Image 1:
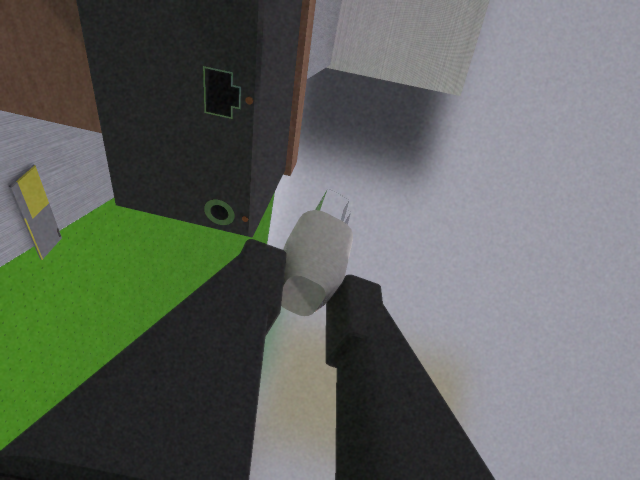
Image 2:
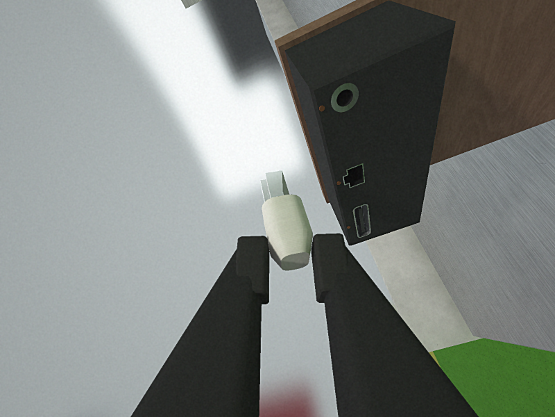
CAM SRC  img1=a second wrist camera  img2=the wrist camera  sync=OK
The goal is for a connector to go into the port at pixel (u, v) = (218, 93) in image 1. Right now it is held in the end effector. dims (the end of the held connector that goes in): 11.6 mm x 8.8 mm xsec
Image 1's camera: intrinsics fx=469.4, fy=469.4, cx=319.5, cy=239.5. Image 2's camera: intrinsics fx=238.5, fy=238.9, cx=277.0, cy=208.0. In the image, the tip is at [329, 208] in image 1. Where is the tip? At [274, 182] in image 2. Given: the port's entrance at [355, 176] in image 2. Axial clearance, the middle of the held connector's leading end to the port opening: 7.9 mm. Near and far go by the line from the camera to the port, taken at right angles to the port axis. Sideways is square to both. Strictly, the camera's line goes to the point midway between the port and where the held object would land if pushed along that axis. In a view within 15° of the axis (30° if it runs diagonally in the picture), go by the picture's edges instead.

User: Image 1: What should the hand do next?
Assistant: Swing the connector's rear end 3 degrees further from the camera, pivoting on its tip. Twist it 17 degrees anticlockwise, as seen from its rear end. Move the connector 40.4 mm to the left and 9.2 mm nearer to the camera. Then push it straight in.
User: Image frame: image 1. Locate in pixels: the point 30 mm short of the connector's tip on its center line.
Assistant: [306, 279]
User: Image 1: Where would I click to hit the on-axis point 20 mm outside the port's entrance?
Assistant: [186, 127]
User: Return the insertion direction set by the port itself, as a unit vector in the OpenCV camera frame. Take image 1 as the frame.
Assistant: [0.20, -0.63, 0.75]
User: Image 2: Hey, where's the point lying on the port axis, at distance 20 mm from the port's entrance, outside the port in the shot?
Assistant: [374, 206]
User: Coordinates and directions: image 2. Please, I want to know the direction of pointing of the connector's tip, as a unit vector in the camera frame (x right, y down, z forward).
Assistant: [-0.19, -0.76, 0.62]
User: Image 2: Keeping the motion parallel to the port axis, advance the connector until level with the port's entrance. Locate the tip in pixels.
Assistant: [271, 169]
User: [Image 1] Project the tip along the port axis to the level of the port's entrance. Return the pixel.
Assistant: [334, 193]
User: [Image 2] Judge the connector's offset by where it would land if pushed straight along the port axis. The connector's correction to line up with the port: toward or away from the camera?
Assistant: Away
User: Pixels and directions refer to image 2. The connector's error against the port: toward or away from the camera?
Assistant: Toward
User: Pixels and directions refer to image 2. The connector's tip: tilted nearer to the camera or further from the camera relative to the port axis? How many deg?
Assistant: nearer, 4 degrees
